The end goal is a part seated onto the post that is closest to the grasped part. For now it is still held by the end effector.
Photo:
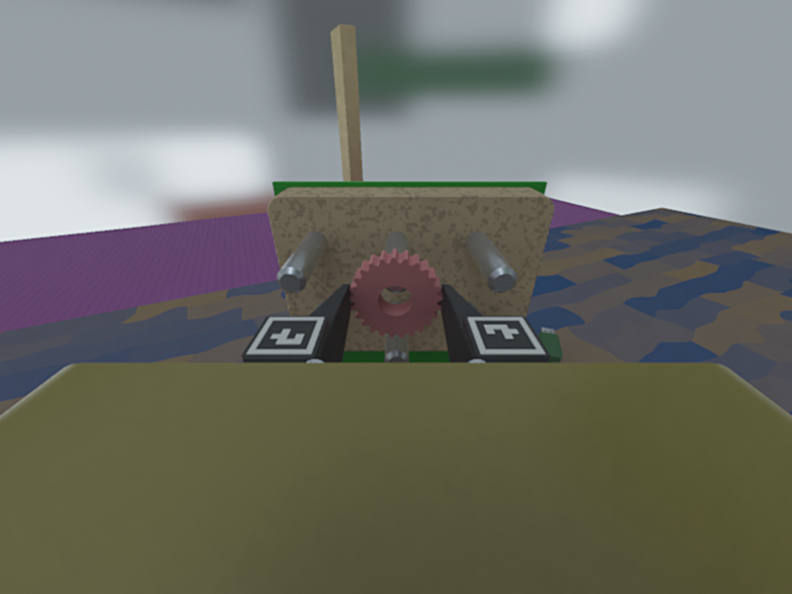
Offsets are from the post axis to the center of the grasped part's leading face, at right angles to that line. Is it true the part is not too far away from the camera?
No
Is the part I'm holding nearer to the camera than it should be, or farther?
It's farther than it should be.
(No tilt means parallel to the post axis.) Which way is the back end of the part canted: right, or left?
It's canted left.
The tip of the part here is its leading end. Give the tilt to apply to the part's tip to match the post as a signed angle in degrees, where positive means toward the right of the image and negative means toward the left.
-3°
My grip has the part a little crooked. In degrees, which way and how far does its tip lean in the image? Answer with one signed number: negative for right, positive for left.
-3°
